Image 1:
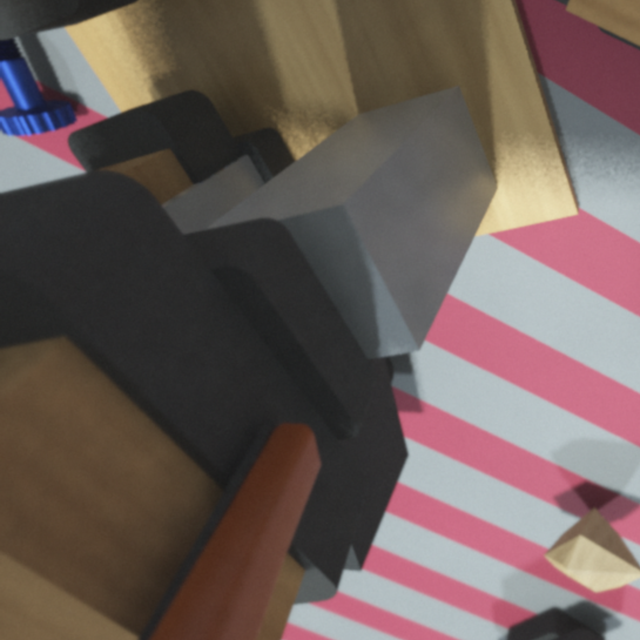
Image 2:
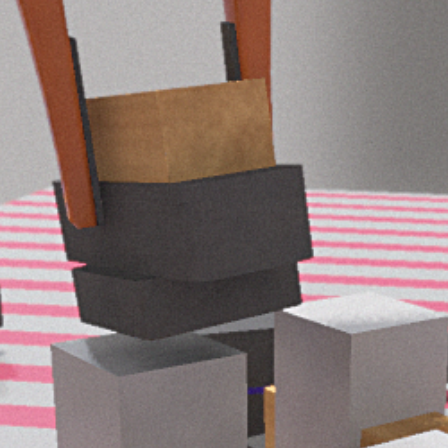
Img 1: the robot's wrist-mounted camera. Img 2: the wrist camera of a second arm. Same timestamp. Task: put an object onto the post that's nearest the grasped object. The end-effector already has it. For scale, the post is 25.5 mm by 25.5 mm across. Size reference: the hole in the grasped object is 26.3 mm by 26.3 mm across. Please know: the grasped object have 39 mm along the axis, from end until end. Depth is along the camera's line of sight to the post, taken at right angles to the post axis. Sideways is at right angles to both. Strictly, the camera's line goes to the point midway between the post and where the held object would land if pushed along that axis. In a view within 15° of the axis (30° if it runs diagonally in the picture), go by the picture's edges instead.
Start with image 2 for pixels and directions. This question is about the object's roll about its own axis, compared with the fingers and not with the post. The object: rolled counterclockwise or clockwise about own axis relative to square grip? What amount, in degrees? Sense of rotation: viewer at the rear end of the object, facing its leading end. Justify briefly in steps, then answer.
Across its leading end, its midline runs from (110, 331) to (263, 296)
Square in the fingers, that would run from (103, 328) to (272, 299)
So it's rolled about 16° counterclockwise
So: Counterclockwise, 16°
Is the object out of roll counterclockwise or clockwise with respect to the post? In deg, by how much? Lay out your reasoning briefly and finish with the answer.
Across its leading end, its midline runs from (110, 331) to (263, 296)
Matched to the post, that would run from (113, 332) to (261, 296)
So it's rolled about 4° clockwise
So: Clockwise, 4°
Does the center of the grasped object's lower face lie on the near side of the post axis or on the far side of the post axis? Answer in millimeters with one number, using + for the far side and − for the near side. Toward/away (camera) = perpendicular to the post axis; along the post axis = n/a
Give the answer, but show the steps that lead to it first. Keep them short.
Image 2: leading end at (190, 313), post at (147, 348)
Image 1: leading end at (235, 325), post at (307, 298)
Let g be the gap along the axis, d the offset away from image 2's camera, and s the offset to the right in image 2
s ≈ 7.8 mm
In image 2 it looks 6.1 mm out along the axis: 0.96 g + 0.27 d = 6.1
In image 1 it looks -5.3 mm across the axis (right is positive): 0.48 d - 0.88 s = -5.3
Solving: g = 5.4 mm, d = 3.3 mm
So: +3.3
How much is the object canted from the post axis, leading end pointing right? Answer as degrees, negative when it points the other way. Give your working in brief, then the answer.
Leading end at (190, 313)
30 mm back along its center line: (163, 145)
If it were straight, that would be at (185, 144)
The difference has a component of 21.7 px left
At about 5.82 px/mm, that's 21.7 / 5.82 = 3.7 mm
Its rear end leans asin(3.7 / 30) = 7° that way, so its leading end points right
So: +7
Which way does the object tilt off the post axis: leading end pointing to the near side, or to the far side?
Near side
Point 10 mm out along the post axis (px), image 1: (271, 342)
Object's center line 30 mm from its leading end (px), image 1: (95, 535)
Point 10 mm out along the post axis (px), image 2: (145, 293)
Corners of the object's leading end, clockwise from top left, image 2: (76, 322), (224, 289), (308, 304), (148, 342)
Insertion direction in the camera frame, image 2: [-0.02, 0.94, 0.33]
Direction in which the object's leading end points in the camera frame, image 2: [0.11, 0.95, 0.29]
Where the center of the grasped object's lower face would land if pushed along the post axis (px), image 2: (190, 342)
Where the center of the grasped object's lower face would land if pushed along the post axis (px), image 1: (256, 302)
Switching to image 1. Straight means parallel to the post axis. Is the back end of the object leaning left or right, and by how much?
Right, 8°
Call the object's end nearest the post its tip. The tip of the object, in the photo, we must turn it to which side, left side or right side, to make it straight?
right
